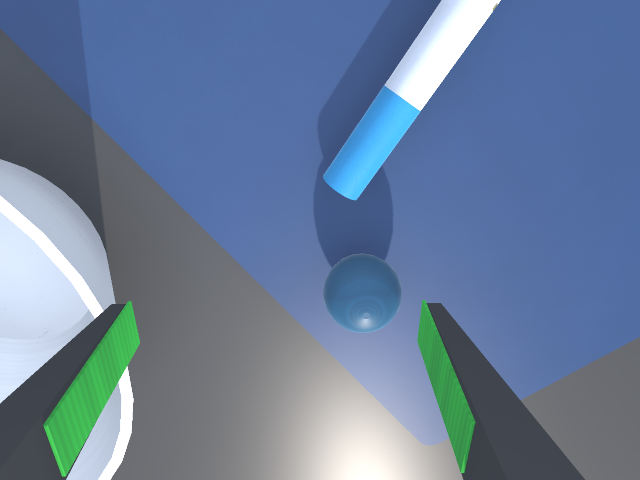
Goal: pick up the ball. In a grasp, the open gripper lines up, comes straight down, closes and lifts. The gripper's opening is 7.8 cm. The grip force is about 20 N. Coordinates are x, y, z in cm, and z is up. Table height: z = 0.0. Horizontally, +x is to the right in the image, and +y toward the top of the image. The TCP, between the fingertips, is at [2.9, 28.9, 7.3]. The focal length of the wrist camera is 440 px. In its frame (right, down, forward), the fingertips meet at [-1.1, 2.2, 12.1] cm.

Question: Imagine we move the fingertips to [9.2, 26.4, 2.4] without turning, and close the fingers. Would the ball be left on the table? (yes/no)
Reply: yes

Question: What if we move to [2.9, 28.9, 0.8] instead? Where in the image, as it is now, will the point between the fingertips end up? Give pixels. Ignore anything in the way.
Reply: [289, 227]

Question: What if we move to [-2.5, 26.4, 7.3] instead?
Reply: [102, 392]

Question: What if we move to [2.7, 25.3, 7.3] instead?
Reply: [277, 419]
